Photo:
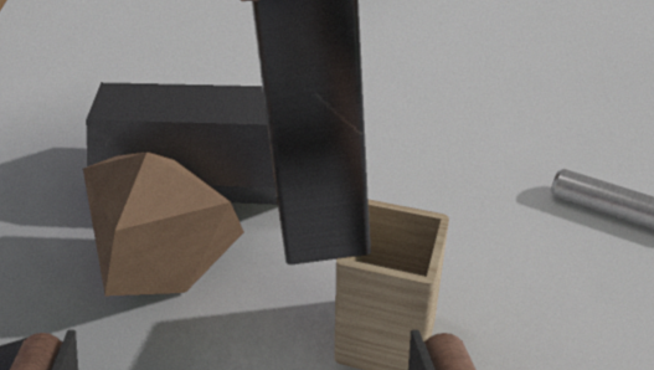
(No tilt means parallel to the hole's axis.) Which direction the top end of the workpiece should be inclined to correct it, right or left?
It should be inclined to the right.
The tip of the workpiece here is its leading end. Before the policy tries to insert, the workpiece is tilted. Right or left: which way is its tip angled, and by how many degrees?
Right, 4.3 degrees
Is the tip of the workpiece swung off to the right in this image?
Yes.
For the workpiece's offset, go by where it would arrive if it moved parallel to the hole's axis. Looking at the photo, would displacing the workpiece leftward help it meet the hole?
No
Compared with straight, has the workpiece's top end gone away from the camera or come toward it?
Away
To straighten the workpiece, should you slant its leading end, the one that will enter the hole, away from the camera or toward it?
away
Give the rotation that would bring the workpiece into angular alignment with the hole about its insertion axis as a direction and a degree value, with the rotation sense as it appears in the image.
clockwise 23.4 deg
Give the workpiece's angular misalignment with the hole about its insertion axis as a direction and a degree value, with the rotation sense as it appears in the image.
anticlockwise 23.4 deg
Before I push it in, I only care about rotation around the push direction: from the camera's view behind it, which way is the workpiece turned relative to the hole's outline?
Counterclockwise
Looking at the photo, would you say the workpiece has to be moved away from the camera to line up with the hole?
Yes
